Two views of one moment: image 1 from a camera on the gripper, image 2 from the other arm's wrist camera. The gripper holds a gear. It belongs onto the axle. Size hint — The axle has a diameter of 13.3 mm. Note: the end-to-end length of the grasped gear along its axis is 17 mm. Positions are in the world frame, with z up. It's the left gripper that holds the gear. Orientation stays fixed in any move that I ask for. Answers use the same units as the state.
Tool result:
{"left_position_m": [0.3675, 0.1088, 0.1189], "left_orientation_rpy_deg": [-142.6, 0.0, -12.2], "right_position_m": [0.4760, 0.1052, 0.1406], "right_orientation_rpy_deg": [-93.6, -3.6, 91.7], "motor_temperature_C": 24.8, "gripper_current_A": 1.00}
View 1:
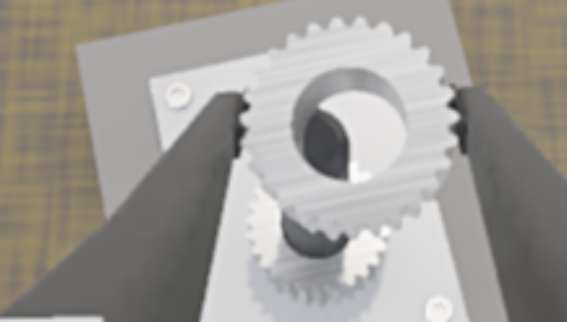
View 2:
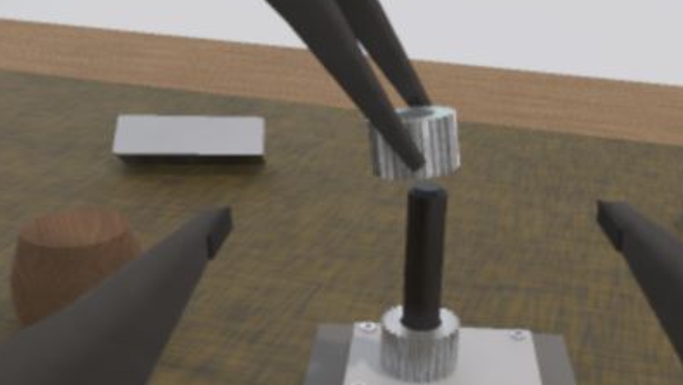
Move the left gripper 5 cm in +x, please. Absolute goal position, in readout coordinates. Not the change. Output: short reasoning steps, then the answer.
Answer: Now at [0.3675, 0.1088, 0.1189]
Move by [0.0500, 0.0000, 0.0000]
x: 0.3675 + 0.0500 = 0.4175
y: 0.1088 + 0.0000 = 0.1088
z: 0.1189 + 0.0000 = 0.1189
=> [0.4175, 0.1088, 0.1189]
